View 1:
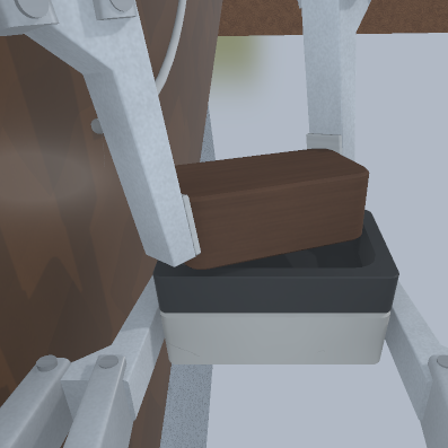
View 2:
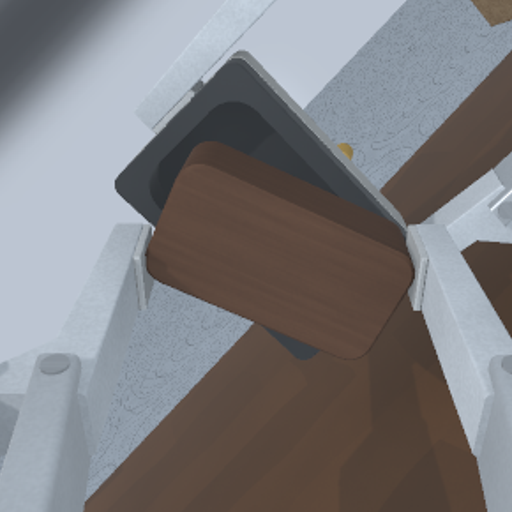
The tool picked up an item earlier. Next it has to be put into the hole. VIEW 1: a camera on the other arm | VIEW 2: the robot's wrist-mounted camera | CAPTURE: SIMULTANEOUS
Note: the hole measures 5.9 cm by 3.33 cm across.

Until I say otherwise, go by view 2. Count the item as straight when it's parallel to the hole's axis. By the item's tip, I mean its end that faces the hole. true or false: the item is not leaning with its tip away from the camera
true

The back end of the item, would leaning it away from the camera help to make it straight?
No

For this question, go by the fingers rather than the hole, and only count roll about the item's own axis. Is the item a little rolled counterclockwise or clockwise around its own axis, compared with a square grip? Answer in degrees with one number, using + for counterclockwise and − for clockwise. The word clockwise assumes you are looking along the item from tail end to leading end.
-25

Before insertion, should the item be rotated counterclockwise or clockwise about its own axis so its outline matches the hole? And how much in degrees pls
clockwise, 21°

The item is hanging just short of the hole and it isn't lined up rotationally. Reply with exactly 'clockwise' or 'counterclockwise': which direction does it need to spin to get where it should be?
clockwise

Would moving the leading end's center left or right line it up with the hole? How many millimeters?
left, 2.4 mm

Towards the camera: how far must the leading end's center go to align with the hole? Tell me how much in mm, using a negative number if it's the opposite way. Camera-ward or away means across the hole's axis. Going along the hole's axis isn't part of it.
+1.6

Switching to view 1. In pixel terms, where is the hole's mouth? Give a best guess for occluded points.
(274, 238)

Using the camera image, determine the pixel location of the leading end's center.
(265, 234)

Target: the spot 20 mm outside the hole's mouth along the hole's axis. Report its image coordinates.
(275, 176)

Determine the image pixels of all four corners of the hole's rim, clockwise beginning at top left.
(188, 214), (359, 214), (381, 267), (170, 267)

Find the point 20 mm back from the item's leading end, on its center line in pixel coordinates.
(265, 170)

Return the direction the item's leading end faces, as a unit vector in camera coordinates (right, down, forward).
[0.01, 0.84, 0.55]

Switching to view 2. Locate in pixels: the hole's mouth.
(271, 225)

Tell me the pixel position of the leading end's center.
(281, 233)

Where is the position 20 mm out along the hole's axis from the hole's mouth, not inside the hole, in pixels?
(270, 255)

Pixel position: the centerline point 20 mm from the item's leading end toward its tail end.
(278, 269)

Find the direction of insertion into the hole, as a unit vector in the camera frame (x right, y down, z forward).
[0.02, -0.38, 0.92]

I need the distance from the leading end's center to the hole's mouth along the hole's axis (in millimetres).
1.8 mm

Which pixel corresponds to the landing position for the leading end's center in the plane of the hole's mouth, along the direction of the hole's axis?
(281, 231)

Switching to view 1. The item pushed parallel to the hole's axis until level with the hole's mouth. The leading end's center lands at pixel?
(265, 239)

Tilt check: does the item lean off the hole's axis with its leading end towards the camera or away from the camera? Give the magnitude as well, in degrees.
towards, 3°

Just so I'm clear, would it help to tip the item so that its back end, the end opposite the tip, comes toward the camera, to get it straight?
Yes
